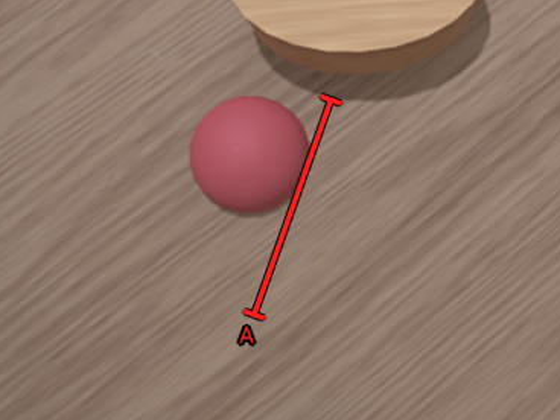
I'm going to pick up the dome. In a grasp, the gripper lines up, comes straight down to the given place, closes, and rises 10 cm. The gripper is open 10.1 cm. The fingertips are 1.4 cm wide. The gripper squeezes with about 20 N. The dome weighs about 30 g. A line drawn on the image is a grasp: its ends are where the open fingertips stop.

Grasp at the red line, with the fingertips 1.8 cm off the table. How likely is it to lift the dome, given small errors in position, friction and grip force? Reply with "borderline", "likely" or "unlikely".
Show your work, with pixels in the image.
Open fingertips: [254, 314] and [330, 99]
Way in: clear.
Between the pads: nothing. They close 0.2 cm to the side of it.
Answer: unlikely
